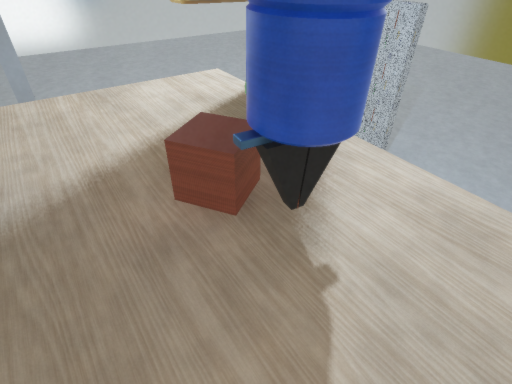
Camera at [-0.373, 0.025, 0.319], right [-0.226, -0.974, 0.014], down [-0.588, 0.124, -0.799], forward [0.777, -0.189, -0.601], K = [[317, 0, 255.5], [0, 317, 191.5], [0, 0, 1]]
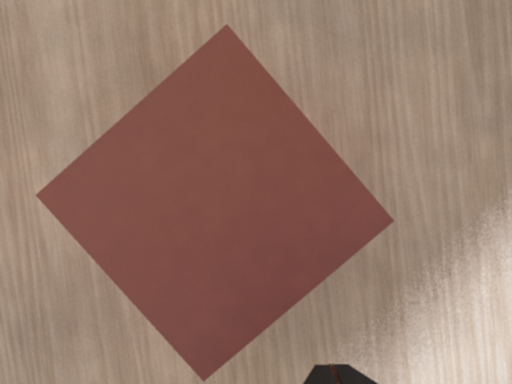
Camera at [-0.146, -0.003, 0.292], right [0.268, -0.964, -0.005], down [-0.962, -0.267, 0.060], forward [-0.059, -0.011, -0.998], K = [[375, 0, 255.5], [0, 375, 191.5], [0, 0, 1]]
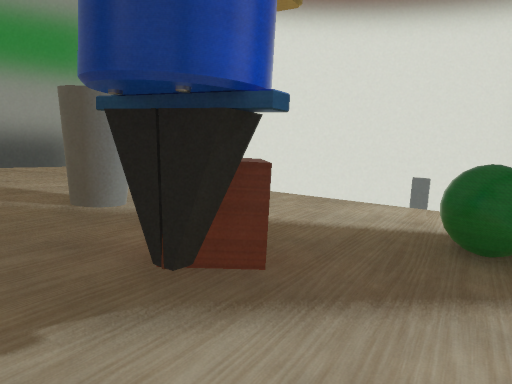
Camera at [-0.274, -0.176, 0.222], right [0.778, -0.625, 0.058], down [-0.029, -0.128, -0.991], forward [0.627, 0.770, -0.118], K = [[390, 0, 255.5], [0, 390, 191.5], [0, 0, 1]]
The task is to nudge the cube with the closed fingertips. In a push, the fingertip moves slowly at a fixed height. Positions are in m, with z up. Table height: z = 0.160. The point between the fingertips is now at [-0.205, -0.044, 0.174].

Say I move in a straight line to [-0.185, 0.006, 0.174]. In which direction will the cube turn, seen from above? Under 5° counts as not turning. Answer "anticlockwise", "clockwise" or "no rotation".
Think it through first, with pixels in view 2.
The push goes from [331, 378] to [198, 280].
In view 2, it goes mostly left.
The center of mass is at [225, 198]. Projected to the push's height, it's at [229, 195].
The push's line passes below the center of mass.
Pushing left, below the center of mass, turns it clockwise.
Answer: clockwise
